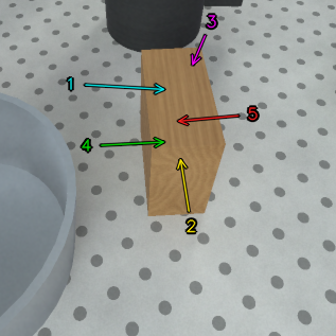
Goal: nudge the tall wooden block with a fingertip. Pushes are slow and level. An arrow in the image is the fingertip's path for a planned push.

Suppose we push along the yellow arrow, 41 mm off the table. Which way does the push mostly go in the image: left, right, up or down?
up

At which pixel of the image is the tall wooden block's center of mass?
(173, 134)

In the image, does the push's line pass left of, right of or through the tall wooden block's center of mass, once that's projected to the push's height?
Through it

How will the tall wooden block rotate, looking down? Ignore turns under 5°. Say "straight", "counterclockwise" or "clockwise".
straight
